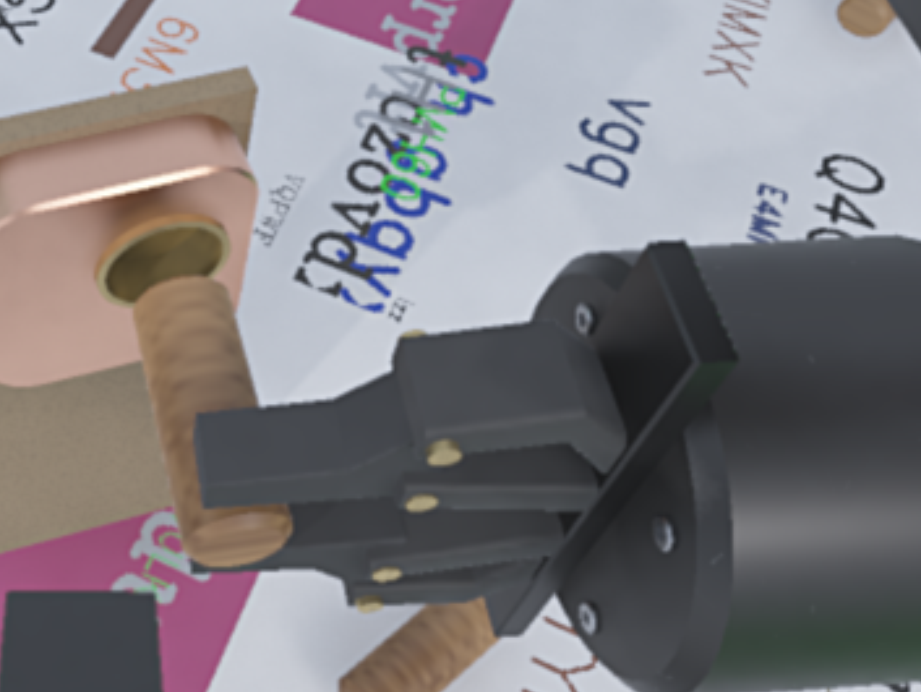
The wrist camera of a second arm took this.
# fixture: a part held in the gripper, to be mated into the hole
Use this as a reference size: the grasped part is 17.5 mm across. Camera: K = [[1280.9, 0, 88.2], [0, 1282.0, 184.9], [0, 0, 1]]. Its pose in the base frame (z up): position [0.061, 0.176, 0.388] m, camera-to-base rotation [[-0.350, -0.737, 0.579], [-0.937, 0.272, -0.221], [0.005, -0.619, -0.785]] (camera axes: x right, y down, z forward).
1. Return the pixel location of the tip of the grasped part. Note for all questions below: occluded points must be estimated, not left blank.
(179, 298)

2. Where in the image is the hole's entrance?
(164, 266)

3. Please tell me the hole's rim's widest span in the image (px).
124 px

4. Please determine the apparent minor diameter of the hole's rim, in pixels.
66 px

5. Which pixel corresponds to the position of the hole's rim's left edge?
(106, 289)

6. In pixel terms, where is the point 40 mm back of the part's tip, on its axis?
(230, 509)

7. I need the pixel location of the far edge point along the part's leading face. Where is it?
(187, 317)

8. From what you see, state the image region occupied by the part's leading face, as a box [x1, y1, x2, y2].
[140, 275, 218, 320]

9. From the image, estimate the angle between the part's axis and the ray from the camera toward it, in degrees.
58 degrees

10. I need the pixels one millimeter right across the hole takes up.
5.6

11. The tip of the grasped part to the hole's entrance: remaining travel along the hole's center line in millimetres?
7 mm

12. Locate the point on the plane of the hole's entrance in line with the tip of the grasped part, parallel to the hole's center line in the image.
(166, 265)

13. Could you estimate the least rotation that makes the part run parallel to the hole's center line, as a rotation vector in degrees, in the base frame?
[0, 0, 7]

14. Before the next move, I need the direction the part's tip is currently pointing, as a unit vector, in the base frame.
[0.98, -0.20, 0.00]

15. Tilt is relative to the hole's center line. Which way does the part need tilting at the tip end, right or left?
Left

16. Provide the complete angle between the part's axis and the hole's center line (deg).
7 degrees
